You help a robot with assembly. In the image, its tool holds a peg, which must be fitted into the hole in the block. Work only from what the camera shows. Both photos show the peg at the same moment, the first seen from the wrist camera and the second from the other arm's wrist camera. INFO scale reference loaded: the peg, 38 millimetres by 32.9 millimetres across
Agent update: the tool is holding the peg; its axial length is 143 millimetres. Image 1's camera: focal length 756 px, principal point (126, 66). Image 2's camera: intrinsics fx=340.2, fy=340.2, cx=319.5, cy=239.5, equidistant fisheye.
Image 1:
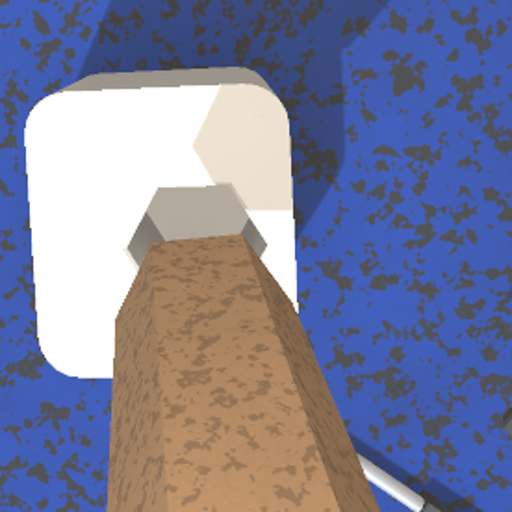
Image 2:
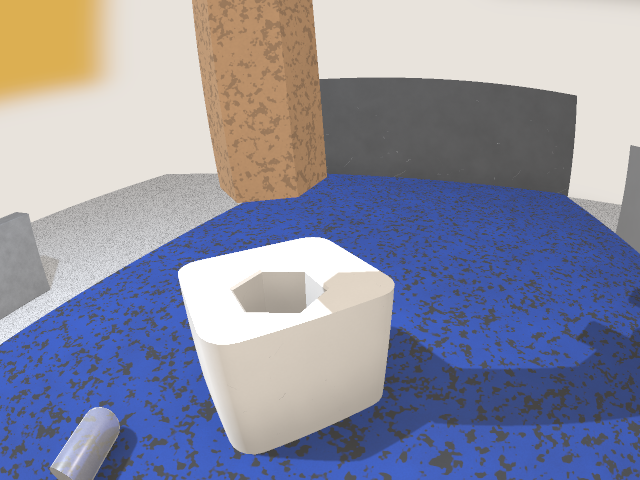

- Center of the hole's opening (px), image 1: (196, 247)
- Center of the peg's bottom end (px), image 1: (203, 309)
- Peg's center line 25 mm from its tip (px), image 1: (216, 378)
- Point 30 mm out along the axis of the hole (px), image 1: (193, 287)
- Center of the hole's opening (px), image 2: (278, 288)
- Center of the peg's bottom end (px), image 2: (272, 181)
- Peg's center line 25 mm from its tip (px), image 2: (263, 110)
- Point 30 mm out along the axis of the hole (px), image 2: (272, 216)
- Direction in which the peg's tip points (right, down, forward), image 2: [0.08, 0.87, 0.49]
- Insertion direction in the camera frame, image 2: [0.02, 0.93, 0.36]
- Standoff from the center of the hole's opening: 43.2 mm
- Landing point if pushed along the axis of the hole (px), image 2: (280, 291)
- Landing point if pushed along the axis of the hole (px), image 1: (205, 247)
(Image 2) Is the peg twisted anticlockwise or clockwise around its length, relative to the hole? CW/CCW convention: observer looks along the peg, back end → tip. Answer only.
Anticlockwise
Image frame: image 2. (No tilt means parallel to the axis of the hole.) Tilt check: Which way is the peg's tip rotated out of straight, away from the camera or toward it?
The tip is rotated 8° away from the camera.
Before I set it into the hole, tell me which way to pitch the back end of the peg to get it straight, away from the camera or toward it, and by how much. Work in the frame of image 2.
Away from the camera by 8°
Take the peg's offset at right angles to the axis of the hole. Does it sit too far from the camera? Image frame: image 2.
No.
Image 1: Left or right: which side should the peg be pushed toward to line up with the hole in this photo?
left
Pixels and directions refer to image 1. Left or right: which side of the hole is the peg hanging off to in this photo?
right
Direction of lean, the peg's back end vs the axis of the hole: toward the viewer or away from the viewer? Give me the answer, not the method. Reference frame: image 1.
Away
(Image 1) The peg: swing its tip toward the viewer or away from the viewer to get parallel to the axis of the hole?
Away
